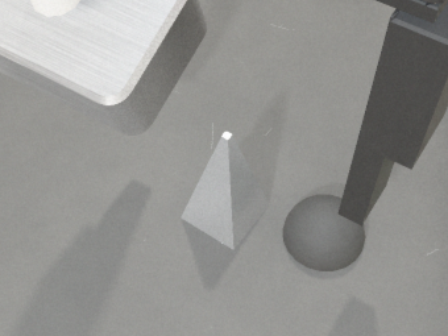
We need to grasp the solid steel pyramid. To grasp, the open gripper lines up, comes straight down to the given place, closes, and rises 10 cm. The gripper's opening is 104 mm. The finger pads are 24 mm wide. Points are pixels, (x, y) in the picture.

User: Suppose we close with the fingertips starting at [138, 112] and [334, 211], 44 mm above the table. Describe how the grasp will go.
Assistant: It's held firmly, and lifts cleanly.
